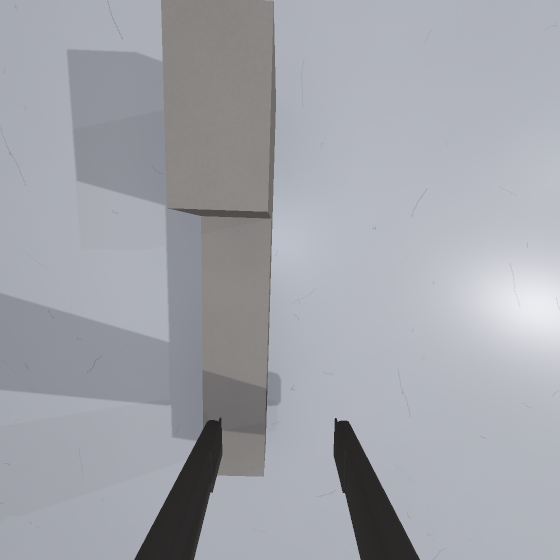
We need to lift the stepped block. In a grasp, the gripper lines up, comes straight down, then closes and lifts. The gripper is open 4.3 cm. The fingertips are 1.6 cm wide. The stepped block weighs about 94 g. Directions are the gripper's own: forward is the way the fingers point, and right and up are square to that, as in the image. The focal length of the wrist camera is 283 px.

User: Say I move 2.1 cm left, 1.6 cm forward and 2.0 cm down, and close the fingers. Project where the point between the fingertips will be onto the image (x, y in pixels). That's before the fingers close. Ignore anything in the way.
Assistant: (232, 451)

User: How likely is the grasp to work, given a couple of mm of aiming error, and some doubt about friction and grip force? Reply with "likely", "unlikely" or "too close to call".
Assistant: likely

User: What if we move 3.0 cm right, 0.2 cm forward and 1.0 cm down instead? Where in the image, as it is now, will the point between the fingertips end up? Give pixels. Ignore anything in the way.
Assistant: (354, 456)
